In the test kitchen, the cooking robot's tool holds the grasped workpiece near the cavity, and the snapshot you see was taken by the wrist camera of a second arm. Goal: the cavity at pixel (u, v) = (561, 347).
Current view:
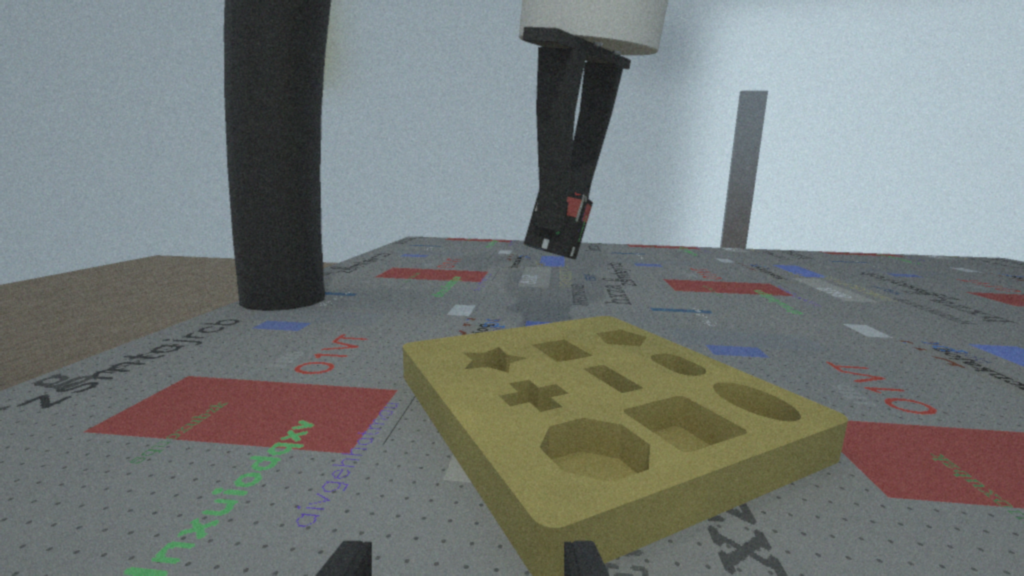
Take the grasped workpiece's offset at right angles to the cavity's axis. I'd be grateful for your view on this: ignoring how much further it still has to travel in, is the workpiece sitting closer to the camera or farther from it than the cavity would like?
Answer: farther
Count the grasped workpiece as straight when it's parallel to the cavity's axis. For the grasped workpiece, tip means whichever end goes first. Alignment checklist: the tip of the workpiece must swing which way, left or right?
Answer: right
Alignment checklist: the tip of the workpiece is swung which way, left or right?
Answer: left
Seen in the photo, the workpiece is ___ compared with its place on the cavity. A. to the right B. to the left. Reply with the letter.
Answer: B
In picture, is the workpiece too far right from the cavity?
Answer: No
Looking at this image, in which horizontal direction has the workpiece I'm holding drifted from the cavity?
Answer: To the left.
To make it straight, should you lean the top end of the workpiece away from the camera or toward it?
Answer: toward
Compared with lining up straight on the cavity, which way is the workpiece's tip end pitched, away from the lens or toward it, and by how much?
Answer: Toward the lens, 9°
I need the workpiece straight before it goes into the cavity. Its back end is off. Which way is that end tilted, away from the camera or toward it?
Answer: Away from the camera.
